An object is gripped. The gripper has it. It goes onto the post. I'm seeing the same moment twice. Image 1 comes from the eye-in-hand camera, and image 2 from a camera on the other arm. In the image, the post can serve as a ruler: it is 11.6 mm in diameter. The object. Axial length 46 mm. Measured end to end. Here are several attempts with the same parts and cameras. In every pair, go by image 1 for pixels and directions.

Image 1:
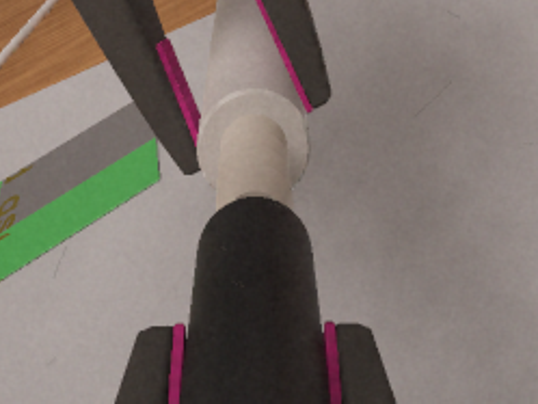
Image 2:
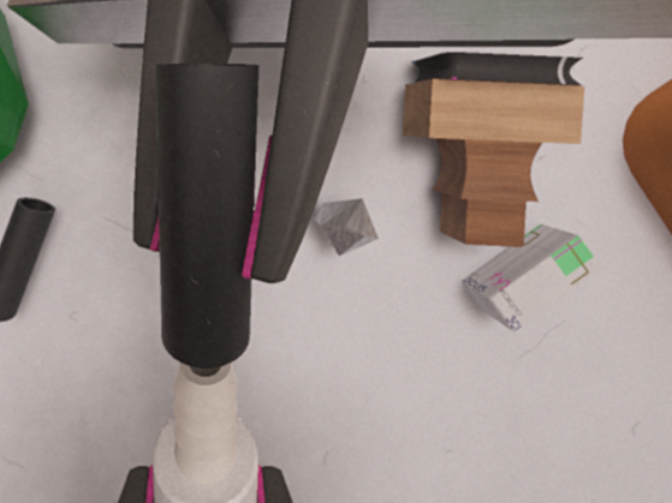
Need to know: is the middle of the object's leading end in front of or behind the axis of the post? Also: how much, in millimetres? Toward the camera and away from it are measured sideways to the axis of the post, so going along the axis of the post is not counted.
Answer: 0.0 mm
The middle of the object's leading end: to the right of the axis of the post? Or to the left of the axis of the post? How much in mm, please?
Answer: 0.1 mm left
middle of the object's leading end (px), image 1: (254, 254)
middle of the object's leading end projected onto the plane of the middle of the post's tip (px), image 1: (254, 223)

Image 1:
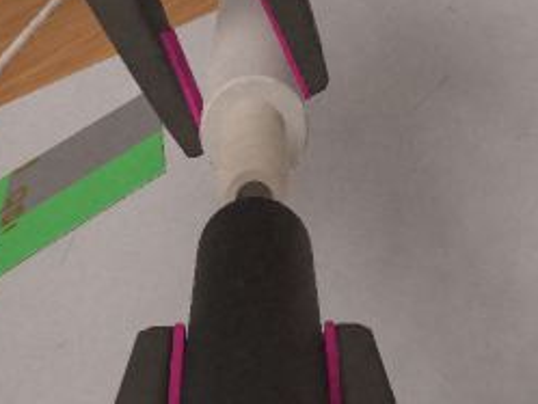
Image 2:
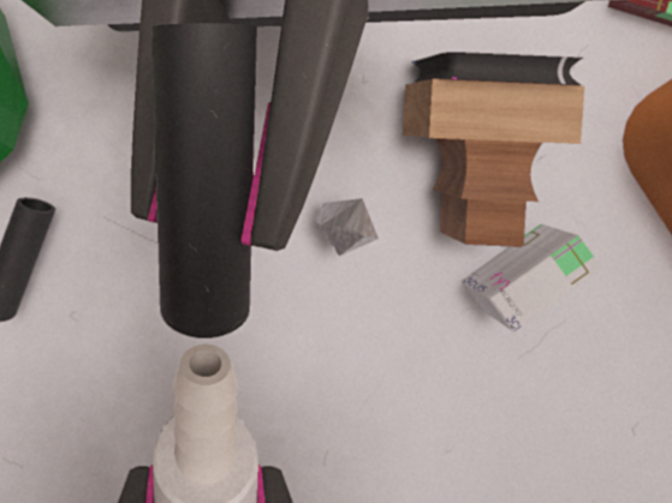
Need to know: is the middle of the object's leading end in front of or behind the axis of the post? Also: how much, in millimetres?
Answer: 0.1 mm in front
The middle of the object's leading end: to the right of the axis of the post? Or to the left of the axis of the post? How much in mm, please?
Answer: 0.0 mm
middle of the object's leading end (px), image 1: (254, 254)
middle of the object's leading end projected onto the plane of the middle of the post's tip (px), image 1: (254, 199)
